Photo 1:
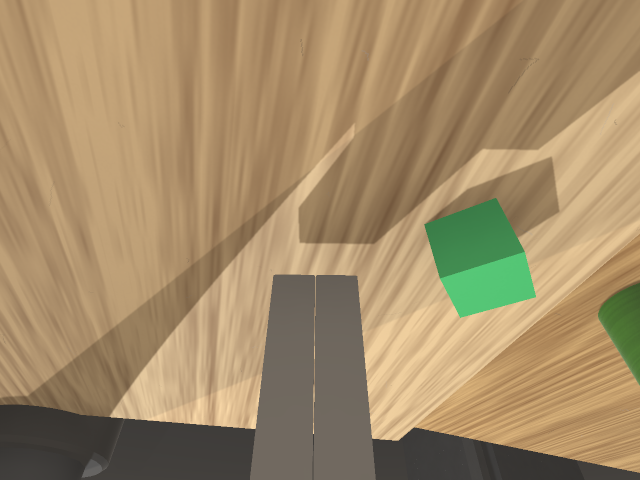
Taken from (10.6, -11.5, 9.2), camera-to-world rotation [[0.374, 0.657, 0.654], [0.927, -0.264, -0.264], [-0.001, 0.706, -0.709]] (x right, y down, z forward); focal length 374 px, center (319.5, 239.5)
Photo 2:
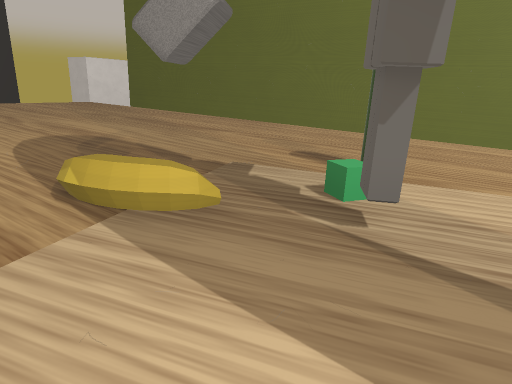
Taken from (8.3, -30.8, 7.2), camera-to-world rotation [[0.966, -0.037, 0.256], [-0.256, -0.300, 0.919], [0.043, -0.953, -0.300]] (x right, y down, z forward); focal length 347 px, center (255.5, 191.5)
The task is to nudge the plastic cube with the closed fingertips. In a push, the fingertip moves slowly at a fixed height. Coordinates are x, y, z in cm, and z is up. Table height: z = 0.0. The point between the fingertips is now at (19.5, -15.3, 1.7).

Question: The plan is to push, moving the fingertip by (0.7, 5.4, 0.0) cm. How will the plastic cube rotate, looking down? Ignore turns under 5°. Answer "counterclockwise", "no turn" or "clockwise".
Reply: clockwise
